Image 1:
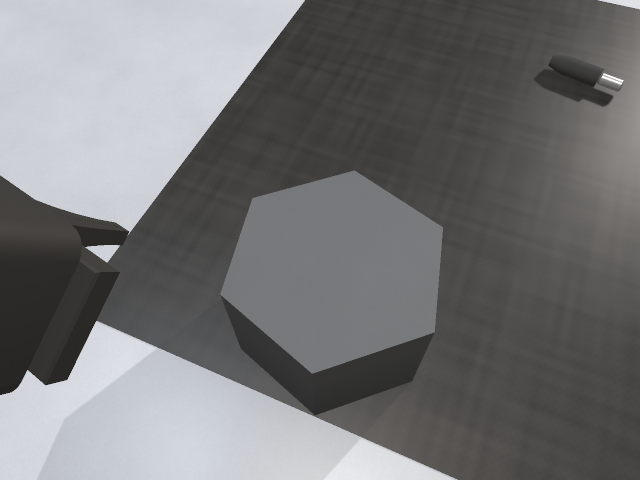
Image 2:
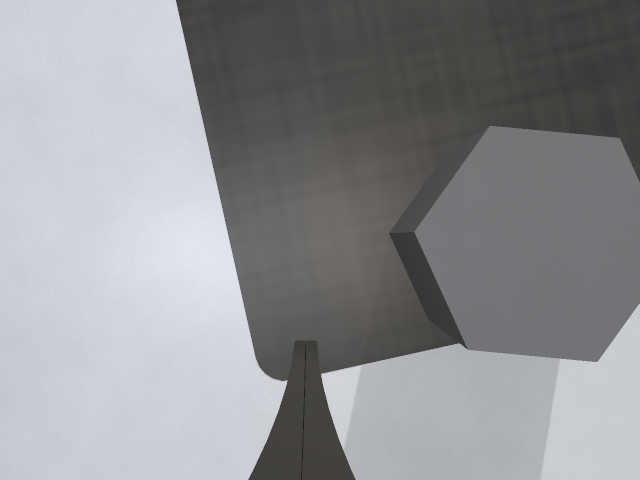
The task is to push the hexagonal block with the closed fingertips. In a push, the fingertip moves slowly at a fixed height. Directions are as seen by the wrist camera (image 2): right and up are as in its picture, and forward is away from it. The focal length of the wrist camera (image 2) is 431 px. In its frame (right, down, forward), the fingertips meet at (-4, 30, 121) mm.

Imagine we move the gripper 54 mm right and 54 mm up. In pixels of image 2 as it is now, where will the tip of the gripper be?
(500, 150)

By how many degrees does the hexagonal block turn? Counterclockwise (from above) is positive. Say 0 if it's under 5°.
-42
